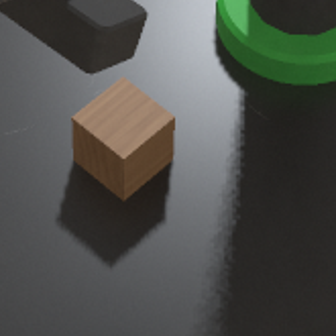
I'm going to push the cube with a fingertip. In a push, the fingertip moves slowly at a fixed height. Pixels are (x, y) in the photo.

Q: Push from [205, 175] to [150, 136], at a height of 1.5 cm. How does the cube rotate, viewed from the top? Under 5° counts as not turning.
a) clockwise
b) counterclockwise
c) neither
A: b

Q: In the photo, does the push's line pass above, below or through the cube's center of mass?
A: Above it

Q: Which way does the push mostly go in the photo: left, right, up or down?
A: left
